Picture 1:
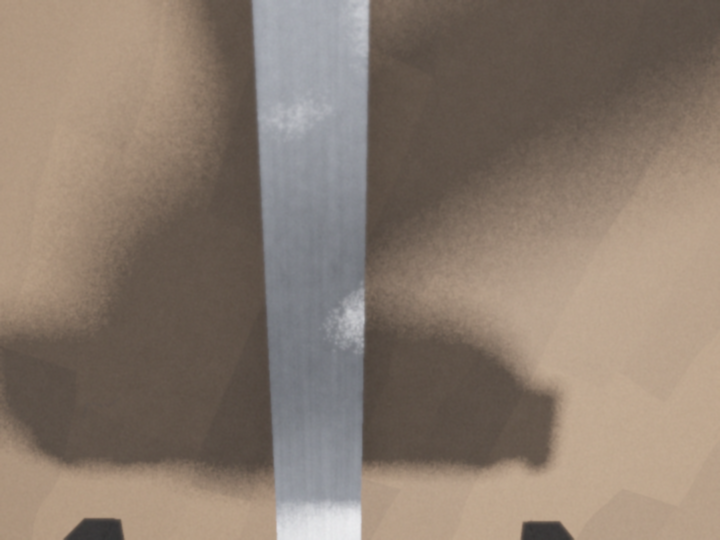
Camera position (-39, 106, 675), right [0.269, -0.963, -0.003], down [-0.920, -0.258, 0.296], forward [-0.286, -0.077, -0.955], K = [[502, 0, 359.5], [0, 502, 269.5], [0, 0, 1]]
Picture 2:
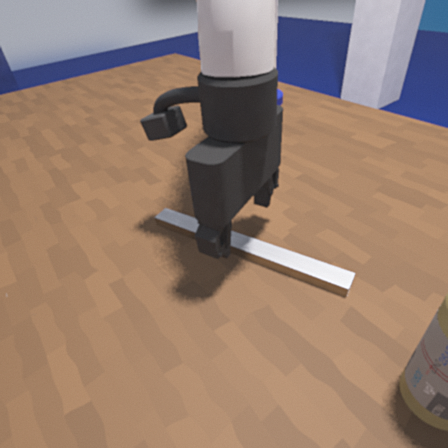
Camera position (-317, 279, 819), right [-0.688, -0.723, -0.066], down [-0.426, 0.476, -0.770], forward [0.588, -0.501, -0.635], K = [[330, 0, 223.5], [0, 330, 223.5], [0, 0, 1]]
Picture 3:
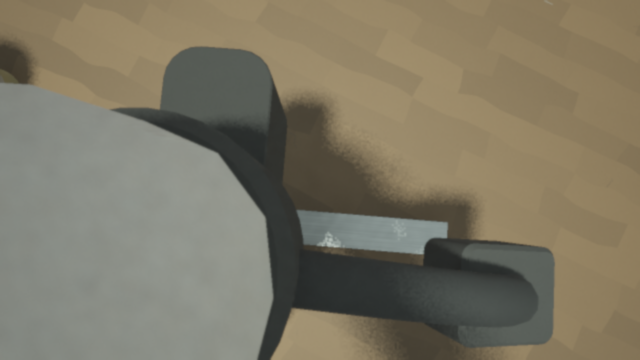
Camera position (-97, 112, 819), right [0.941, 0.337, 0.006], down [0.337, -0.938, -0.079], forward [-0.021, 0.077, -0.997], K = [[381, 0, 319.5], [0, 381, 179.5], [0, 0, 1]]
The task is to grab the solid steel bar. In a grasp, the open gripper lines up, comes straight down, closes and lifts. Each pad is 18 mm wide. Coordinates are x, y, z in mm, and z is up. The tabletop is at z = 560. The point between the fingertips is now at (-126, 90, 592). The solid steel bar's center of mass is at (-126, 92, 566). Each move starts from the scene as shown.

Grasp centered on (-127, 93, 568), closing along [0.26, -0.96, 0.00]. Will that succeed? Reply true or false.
true

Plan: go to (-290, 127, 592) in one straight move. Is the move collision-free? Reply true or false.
true

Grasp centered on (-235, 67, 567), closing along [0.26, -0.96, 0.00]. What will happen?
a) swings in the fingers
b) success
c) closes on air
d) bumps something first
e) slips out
a

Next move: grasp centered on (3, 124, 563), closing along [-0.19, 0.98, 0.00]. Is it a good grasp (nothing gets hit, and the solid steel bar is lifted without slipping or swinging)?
No

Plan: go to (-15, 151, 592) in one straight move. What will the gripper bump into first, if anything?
Nothing

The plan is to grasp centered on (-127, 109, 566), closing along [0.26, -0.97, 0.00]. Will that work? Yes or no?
Yes

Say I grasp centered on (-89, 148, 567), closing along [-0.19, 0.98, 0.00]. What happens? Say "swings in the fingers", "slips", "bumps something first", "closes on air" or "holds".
bumps something first

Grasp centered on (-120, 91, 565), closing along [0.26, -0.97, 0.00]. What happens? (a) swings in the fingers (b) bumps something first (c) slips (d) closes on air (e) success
e

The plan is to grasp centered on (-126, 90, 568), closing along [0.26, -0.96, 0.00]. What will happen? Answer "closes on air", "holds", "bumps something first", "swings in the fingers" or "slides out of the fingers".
holds

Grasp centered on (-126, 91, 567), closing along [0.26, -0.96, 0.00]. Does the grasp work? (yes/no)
yes

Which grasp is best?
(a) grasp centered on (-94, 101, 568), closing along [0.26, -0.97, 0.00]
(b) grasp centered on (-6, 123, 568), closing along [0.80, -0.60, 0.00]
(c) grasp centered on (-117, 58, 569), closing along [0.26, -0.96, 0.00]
(a)
